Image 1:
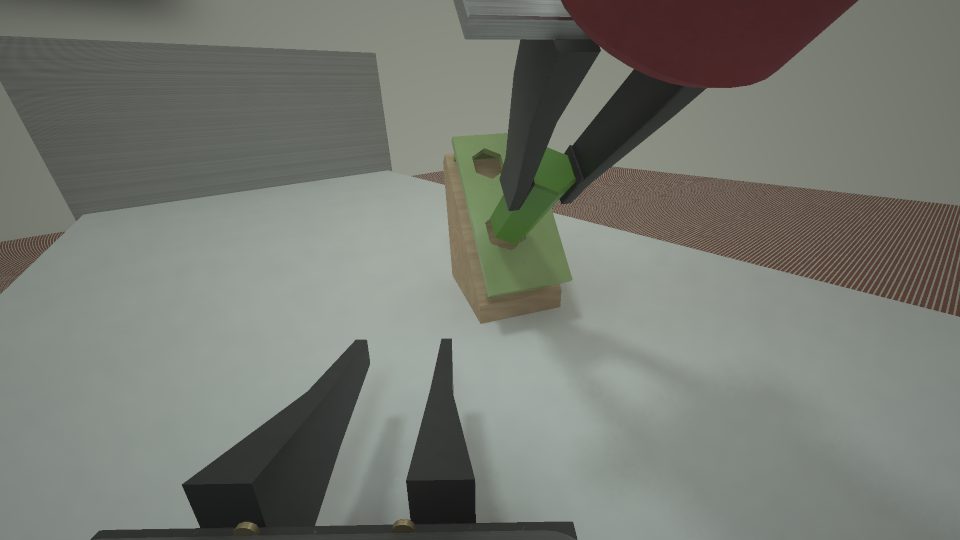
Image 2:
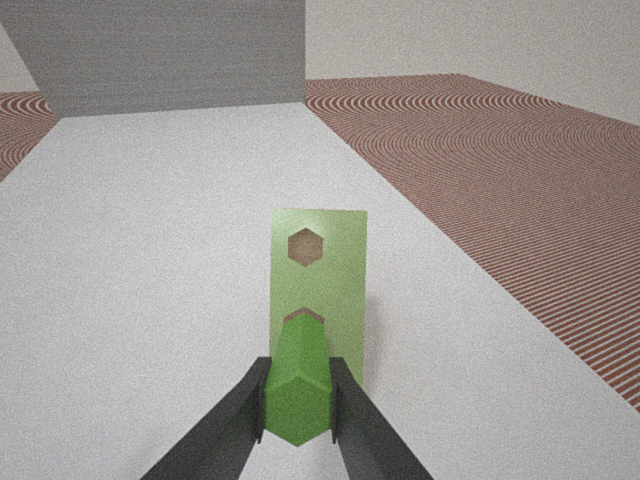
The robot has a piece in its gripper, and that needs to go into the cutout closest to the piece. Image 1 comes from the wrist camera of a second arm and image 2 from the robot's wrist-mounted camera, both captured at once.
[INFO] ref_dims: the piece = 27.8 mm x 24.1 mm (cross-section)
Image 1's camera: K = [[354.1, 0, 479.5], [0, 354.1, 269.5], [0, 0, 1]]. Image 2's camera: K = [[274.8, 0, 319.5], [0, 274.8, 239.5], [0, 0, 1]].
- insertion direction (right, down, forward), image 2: [-0.03, -0.03, 1.00]
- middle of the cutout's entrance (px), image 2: (303, 330)
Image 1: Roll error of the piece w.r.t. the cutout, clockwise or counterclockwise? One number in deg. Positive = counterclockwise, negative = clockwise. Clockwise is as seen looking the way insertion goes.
0
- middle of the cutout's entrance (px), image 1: (505, 230)
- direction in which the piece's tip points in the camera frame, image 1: [-0.21, 0.27, 0.94]
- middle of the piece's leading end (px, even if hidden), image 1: (509, 225)
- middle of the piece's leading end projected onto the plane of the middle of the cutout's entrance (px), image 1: (505, 230)
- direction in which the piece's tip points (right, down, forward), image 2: [-0.03, -0.03, 1.00]
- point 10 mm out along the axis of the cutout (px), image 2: (303, 336)
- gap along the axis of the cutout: 8.1 mm
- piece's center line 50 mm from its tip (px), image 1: (536, 188)
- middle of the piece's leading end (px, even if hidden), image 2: (303, 335)
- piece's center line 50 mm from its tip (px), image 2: (300, 380)
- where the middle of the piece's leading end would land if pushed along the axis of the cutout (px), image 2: (303, 330)
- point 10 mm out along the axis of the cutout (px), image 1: (510, 224)
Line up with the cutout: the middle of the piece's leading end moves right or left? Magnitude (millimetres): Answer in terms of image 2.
0.0 mm
